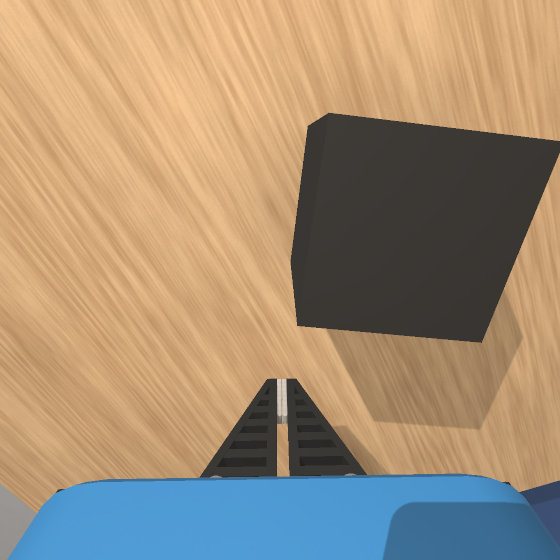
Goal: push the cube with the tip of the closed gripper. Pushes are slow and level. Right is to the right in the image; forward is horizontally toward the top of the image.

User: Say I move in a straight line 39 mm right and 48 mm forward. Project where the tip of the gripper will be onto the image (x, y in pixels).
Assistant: (382, 282)

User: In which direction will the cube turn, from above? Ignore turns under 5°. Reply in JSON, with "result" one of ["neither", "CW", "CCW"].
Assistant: {"result": "CCW"}

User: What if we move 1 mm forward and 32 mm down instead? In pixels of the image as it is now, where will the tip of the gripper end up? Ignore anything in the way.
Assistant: (281, 341)

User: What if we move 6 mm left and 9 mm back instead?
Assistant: (269, 398)

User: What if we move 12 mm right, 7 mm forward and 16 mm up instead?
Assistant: (313, 396)

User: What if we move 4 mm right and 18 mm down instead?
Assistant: (289, 357)

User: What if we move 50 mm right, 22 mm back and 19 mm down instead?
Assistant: (376, 391)
